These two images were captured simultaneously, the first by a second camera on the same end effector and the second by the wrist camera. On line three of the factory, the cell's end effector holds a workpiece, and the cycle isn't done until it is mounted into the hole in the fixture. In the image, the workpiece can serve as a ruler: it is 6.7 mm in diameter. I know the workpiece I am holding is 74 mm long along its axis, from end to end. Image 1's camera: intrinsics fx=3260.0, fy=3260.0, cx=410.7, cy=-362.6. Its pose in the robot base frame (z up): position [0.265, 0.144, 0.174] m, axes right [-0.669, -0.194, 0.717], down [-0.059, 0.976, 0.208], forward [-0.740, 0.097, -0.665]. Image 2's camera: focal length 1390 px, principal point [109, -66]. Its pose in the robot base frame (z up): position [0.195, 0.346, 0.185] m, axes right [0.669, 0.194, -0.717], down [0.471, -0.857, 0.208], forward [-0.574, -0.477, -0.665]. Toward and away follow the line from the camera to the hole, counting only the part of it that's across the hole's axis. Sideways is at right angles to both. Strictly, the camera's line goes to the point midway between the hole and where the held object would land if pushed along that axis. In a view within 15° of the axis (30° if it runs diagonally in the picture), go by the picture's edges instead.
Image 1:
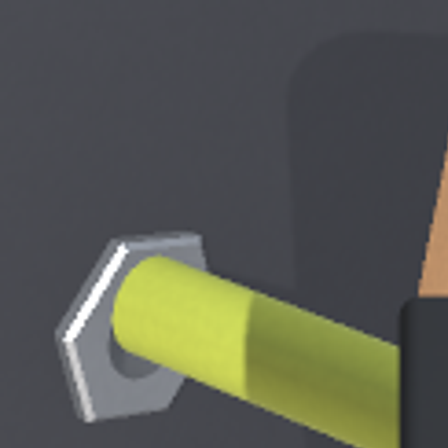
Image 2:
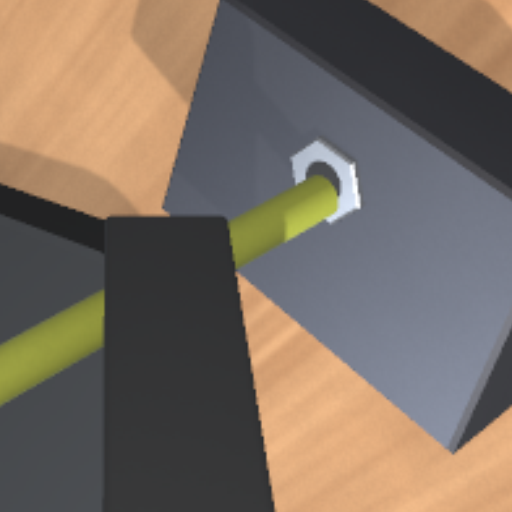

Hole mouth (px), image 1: [147, 330]
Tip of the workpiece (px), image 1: [148, 304]
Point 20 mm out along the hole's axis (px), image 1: [356, 440]
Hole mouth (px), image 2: [323, 181]
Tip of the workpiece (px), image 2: [322, 195]
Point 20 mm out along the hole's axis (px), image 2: [239, 226]
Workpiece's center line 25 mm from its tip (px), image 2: [210, 257]
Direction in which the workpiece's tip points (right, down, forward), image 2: [0.75, -0.25, 0.62]
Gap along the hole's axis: 0.4 mm
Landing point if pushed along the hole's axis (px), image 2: [323, 194]
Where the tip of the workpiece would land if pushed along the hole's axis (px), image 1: [145, 302]

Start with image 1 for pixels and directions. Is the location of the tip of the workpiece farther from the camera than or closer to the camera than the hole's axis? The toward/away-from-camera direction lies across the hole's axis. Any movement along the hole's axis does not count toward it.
Closer

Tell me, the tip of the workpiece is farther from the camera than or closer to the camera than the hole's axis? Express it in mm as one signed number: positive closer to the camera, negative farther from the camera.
1.5

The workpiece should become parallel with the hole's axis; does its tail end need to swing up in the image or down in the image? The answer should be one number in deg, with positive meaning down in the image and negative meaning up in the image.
4.0

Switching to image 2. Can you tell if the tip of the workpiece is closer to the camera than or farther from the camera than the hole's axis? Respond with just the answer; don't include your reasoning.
Farther

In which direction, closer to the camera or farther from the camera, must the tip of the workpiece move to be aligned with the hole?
Closer
